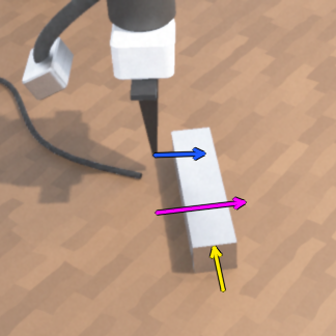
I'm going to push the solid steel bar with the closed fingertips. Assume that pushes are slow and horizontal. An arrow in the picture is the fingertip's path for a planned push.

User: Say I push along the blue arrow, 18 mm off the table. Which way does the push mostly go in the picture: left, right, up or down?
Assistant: right

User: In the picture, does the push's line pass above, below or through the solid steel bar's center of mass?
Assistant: Above it

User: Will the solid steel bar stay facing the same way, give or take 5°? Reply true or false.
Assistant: false
